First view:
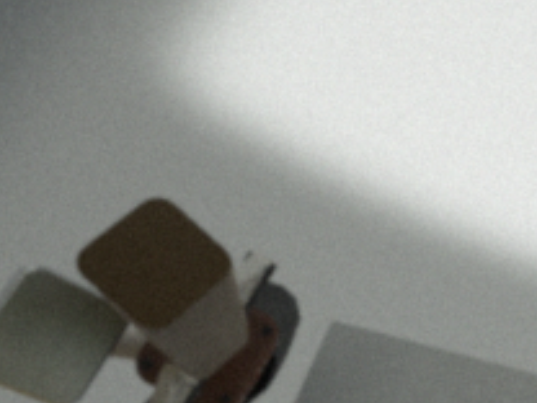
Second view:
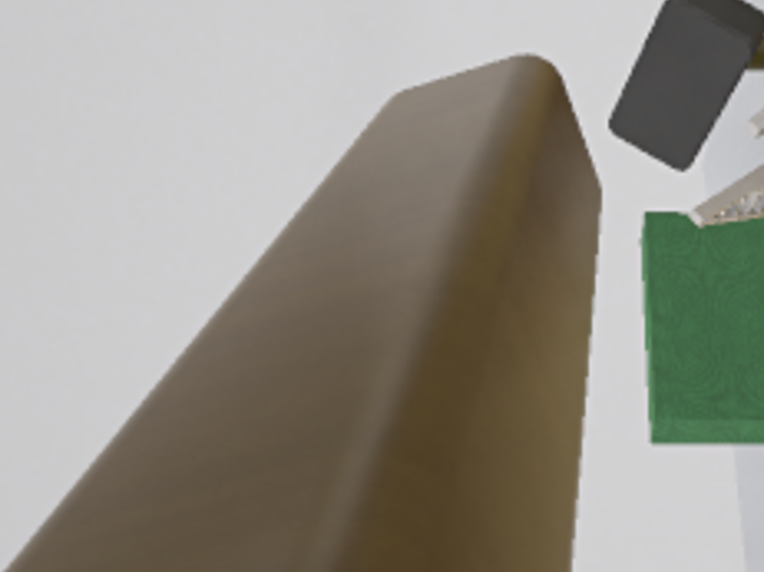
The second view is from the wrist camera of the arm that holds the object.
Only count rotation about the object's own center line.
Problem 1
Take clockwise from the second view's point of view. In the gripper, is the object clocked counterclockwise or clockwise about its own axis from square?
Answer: Counterclockwise

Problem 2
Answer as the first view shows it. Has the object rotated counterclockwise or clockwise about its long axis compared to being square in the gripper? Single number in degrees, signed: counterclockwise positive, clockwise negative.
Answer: -16.1
